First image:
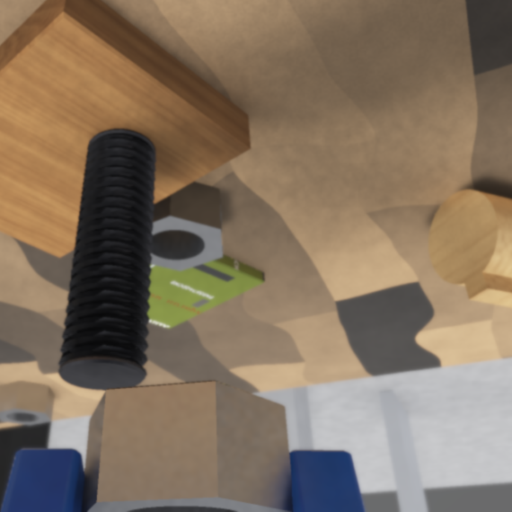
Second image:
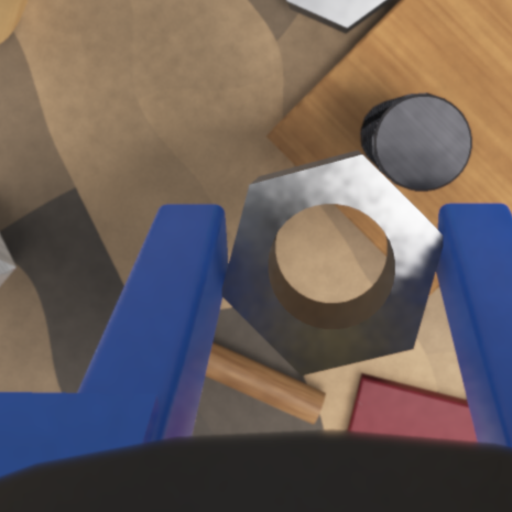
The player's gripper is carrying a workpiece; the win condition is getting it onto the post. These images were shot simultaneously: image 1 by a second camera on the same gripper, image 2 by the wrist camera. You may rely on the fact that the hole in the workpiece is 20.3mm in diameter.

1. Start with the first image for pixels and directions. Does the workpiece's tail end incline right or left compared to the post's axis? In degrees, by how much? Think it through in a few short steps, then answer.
Leading end at [184, 411]
10 mm back along its center line: [183, 470]
If it were straight, that would be at [183, 470]
The difference has a component of 0.0 px left
At about 5.74 px/mm, that's 0.0 / 5.74 = 0.0 mm
Its tail end leans asin(0.0 / 10) = 0° that way
Answer: 0°

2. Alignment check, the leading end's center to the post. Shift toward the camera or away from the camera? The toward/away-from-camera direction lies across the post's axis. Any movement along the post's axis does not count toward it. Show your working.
Leading end at [184, 411], post at [102, 377]
Gap along the axis ≈ 12.6 mm
Pushed straight on, it lands at [184, 346]
Its miss has a component of 33.9 px toward the camera
Scale that way ≈ 1.72 px/mm
Offset = 33.9 / 1.72 = 19.7 mm
Answer: away

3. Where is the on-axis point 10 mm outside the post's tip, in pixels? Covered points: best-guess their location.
[97, 424]

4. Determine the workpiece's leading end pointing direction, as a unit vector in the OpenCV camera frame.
[0.00, -0.81, 0.59]

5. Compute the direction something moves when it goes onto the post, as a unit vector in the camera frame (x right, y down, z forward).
[0.00, -0.81, 0.59]

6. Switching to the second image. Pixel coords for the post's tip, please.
[423, 143]

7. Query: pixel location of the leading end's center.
[331, 248]

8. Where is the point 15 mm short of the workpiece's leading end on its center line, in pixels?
[331, 264]

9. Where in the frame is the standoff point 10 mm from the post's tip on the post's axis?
[430, 145]

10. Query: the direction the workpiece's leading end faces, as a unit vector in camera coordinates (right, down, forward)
[0.08, -0.06, 1.00]

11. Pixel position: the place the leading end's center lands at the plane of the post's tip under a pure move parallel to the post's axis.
[331, 236]

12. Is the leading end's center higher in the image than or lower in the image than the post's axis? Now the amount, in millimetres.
lower, 18.7 mm

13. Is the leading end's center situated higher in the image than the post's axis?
no

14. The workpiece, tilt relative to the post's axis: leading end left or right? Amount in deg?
0°
